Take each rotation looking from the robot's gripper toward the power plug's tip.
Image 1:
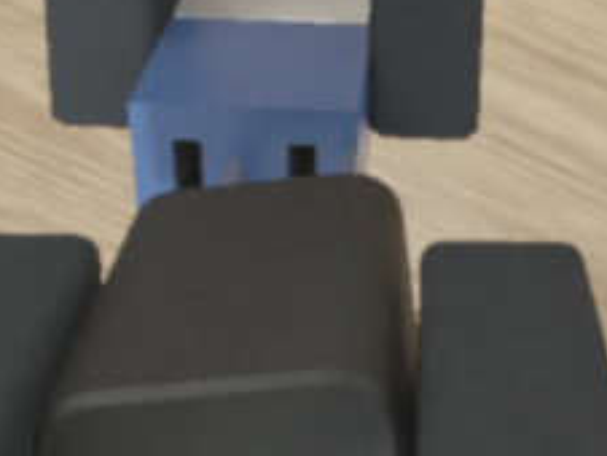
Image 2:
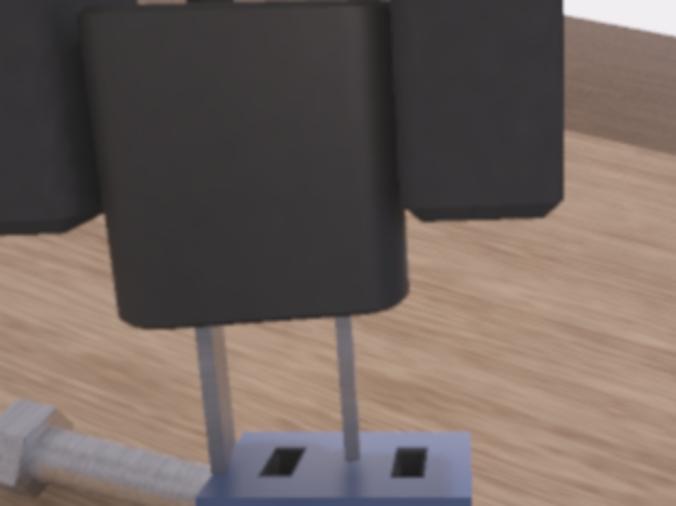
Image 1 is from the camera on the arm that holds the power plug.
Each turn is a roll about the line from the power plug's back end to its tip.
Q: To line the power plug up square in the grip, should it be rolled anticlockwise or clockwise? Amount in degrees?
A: 7° clockwise

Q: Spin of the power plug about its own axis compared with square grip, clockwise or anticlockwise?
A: anticlockwise

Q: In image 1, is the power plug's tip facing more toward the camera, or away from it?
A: away
